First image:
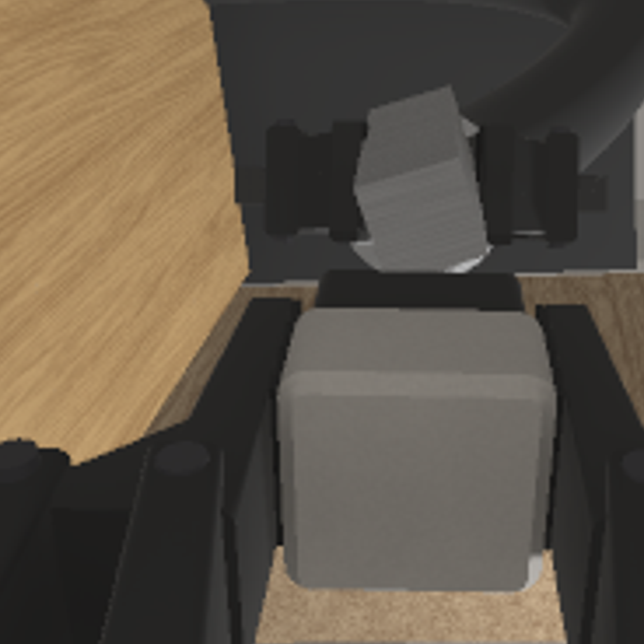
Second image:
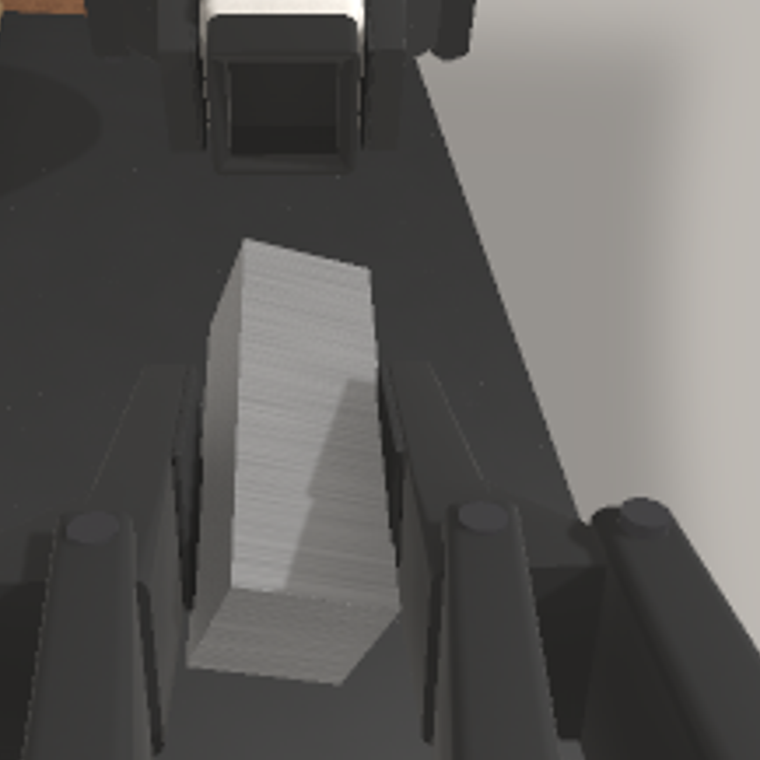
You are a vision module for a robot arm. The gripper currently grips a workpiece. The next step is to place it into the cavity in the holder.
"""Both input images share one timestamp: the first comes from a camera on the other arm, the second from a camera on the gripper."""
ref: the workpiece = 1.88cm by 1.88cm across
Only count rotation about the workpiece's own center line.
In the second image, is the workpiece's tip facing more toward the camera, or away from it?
Away

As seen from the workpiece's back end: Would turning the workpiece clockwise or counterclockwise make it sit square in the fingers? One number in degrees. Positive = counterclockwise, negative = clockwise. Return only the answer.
19

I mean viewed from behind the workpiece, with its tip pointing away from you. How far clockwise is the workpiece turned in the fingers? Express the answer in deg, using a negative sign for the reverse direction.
19
